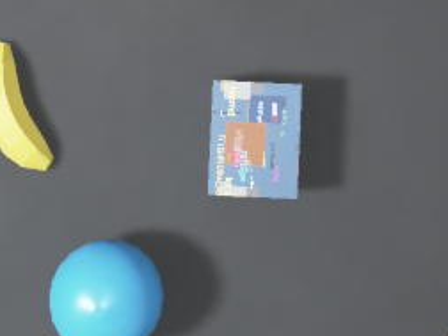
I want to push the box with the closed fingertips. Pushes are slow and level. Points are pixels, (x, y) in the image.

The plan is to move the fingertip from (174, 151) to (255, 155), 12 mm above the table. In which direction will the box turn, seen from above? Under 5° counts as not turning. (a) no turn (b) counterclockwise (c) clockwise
b
